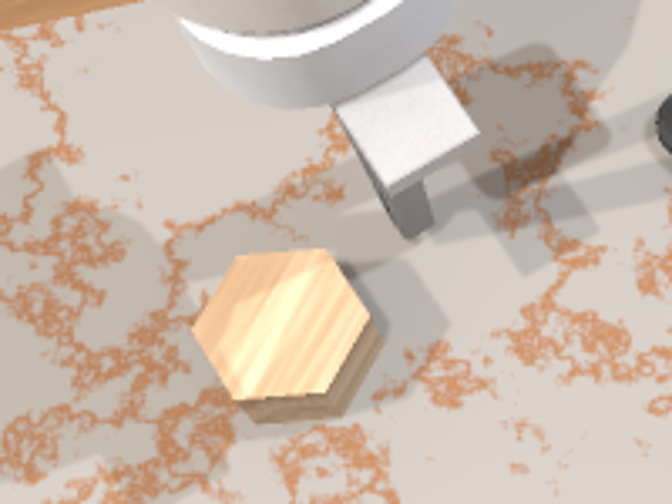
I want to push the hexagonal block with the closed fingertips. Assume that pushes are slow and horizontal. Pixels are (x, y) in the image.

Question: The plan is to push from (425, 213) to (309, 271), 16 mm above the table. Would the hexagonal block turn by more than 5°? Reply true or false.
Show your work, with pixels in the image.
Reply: In the image, it goes mostly left.
The center of mass is at (290, 336). Projected to the push's height, it's at (286, 331).
The push's line passes above the center of mass.
Pushing left, above the center of mass, turns it counterclockwise.
Answer: true
